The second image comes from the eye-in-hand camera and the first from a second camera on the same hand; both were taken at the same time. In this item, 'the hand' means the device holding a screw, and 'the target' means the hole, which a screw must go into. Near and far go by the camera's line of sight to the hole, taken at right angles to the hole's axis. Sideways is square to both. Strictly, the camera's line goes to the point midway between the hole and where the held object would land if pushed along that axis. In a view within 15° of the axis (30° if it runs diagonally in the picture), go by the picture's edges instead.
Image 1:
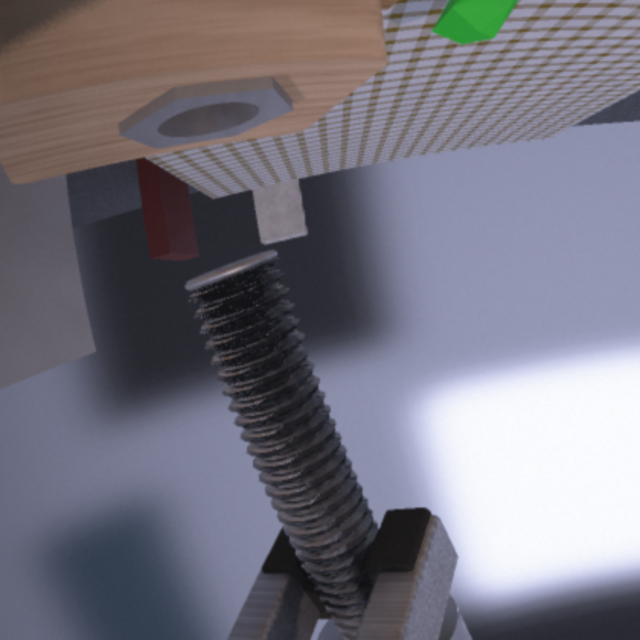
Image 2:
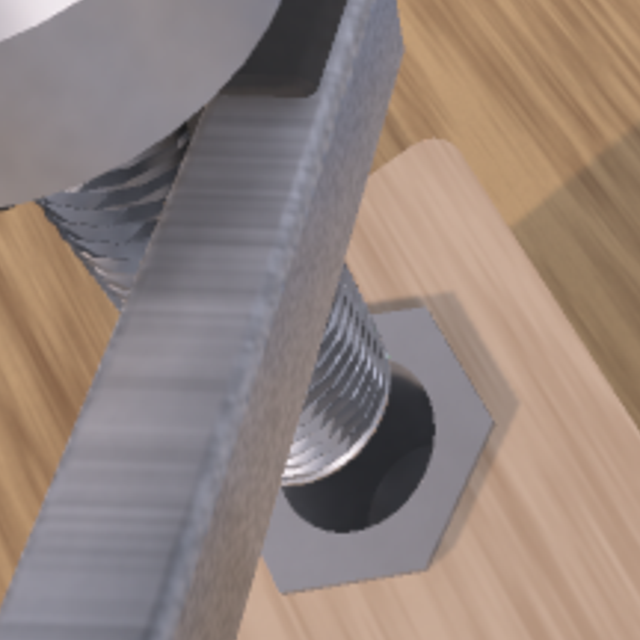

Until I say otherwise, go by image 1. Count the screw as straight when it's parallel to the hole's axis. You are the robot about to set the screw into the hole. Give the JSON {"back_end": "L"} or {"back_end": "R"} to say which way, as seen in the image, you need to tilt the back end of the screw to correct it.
{"back_end": "L"}
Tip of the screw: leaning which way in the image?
Left
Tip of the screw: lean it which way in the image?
Right
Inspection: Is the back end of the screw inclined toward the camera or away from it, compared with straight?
The back end is inclined 5° away from the camera.
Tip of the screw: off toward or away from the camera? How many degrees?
Toward, 5°
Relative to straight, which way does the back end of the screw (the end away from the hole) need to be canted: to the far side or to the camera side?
Camera side
